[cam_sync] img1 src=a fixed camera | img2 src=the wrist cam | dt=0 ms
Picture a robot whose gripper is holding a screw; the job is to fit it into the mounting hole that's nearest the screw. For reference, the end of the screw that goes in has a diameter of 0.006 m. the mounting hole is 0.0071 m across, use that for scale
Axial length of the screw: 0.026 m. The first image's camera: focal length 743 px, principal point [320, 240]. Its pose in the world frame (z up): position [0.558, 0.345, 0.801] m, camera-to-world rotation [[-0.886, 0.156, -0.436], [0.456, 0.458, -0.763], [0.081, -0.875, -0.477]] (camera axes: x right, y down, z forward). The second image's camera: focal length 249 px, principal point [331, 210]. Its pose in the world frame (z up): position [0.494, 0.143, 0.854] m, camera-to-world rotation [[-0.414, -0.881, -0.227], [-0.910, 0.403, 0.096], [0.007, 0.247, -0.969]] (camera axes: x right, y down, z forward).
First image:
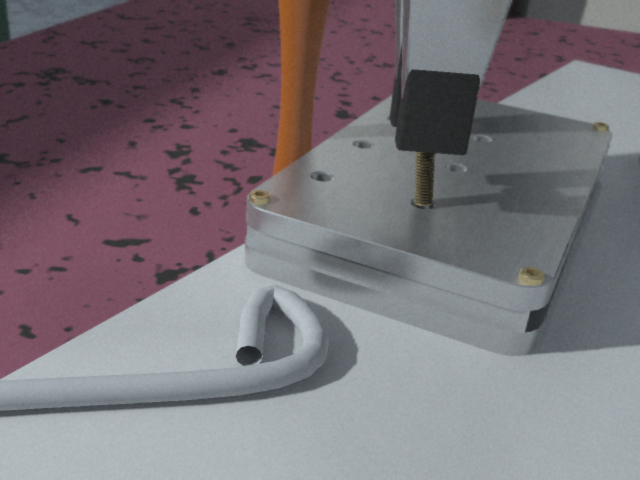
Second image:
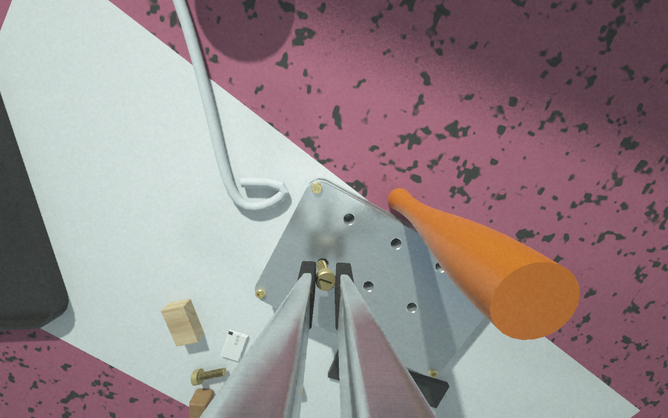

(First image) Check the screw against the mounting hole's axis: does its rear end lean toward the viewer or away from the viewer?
Away

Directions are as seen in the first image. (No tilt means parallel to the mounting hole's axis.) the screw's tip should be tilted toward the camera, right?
no

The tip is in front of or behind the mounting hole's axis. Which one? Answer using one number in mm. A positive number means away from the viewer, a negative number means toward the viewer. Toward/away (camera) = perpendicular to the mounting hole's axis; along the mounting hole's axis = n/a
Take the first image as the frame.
-0.9

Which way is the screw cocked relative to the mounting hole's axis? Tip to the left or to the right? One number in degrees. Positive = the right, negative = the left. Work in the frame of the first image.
7
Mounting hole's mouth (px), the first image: [423, 203]
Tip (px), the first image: [423, 203]
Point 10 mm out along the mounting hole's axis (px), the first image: [427, 173]
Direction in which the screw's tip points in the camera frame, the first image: [0.02, 0.93, 0.37]
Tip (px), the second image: [321, 264]
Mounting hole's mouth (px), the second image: [323, 263]
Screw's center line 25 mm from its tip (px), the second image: [325, 280]
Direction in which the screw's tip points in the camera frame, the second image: [-0.13, -0.16, 0.98]
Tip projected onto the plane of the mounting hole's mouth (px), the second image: [321, 263]
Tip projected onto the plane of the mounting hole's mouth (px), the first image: [423, 204]
